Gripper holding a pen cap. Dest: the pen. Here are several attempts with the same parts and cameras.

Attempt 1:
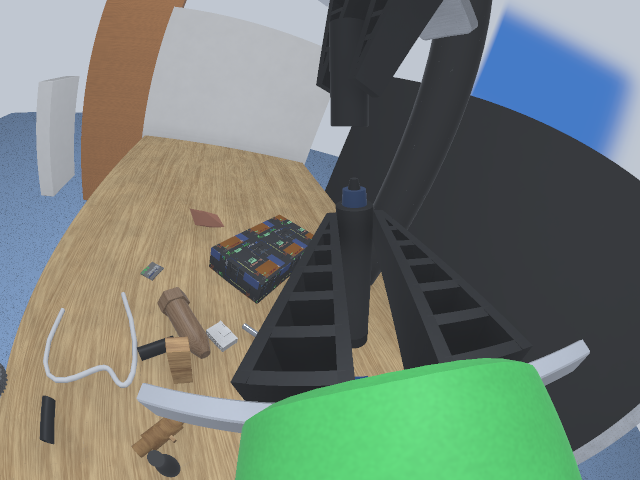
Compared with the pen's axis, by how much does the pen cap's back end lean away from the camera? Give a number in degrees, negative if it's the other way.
-1
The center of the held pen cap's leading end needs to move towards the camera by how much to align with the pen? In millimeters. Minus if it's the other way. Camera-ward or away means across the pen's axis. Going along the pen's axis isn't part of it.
-1.4
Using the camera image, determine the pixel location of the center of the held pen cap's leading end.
[349, 126]
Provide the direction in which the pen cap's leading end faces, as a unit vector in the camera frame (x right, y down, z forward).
[0.02, 0.90, 0.44]

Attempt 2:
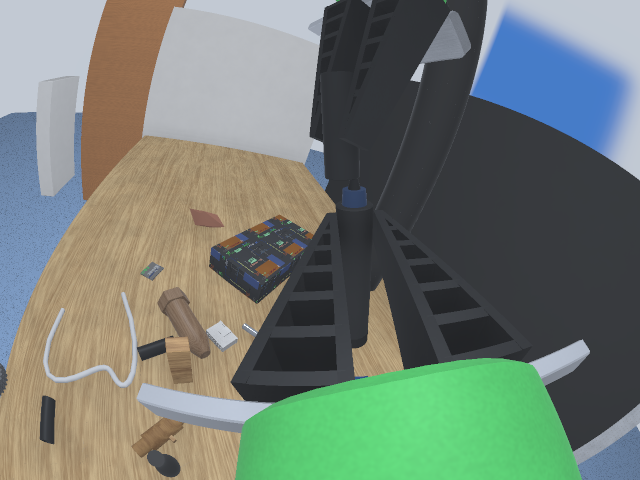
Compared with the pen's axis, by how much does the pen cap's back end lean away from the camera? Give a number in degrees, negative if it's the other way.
2
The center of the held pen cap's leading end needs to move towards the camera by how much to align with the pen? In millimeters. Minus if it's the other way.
1.2
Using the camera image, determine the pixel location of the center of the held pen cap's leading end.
[342, 177]
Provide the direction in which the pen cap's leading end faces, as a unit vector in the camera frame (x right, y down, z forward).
[0.04, 0.92, 0.40]
